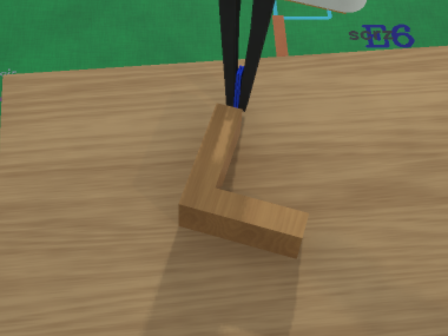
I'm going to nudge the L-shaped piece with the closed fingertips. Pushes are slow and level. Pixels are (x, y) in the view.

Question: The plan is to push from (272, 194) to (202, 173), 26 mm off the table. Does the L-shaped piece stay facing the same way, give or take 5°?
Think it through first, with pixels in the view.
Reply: In the view, it goes mostly left.
The center of mass is at (229, 190). Projected to the push's height, it's at (230, 181).
The push's line passes through the center of mass.
Pushing left, through the center of mass, slides it with almost no turn.
Answer: Yes
